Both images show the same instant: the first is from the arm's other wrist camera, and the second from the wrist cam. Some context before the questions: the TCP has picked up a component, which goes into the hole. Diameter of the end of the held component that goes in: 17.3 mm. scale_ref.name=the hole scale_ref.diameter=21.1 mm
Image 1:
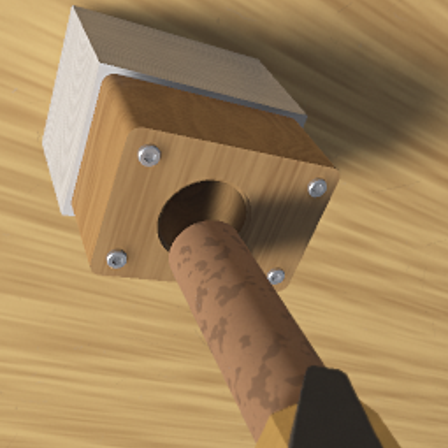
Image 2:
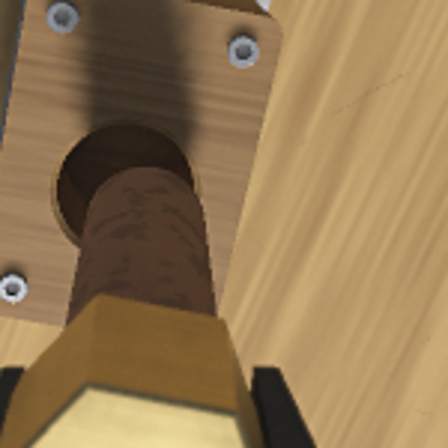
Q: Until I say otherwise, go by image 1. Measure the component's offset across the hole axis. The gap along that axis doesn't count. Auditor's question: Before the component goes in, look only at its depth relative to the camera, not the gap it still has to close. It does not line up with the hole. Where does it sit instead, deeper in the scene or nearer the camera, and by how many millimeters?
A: Deeper in the scene, 1.2 mm
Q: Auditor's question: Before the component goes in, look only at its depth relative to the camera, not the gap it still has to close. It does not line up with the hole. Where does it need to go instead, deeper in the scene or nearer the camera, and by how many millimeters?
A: Nearer the camera, 1.2 mm
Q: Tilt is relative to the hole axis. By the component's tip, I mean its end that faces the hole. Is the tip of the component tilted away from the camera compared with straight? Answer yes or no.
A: yes
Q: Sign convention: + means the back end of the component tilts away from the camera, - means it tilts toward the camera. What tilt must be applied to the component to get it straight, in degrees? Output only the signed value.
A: +2
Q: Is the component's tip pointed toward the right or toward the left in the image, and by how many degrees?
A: Toward the left, 2°
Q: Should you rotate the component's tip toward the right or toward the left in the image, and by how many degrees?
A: Toward the right, 2°
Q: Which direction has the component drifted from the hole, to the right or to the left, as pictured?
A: It has drifted to the left.
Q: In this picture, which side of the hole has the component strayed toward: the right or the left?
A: It has strayed toward the left.
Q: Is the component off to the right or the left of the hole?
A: It's off to the left.
